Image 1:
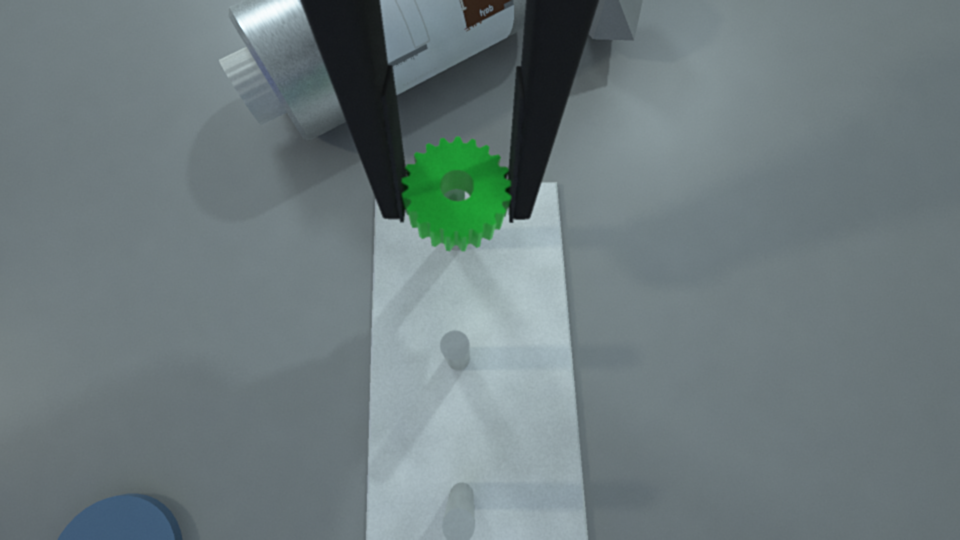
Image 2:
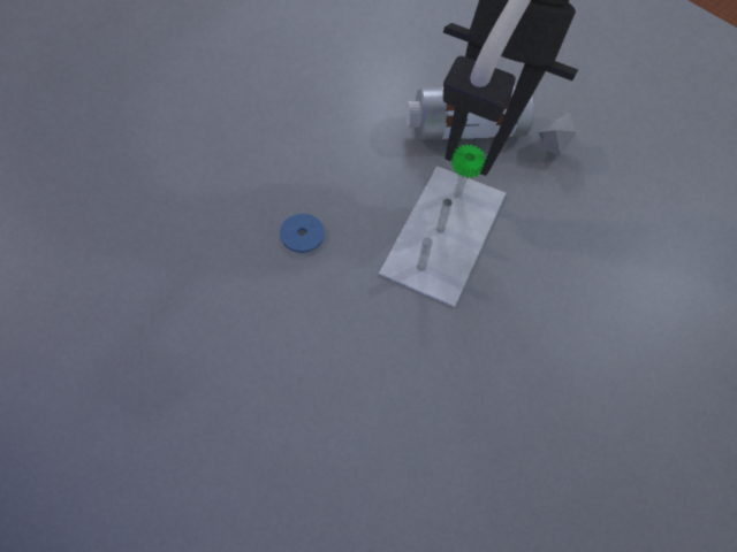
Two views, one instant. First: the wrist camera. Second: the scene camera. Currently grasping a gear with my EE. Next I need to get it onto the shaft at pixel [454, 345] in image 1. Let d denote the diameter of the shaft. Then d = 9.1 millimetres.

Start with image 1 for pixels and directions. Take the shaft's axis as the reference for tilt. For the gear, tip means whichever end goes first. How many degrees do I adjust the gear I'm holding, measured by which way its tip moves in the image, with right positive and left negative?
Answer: 2°
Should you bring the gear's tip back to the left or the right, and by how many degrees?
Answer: The right, 2°
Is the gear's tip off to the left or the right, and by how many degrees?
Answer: The left, 2°
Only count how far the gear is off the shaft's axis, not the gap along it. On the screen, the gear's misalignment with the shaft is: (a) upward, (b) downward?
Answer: (a) upward
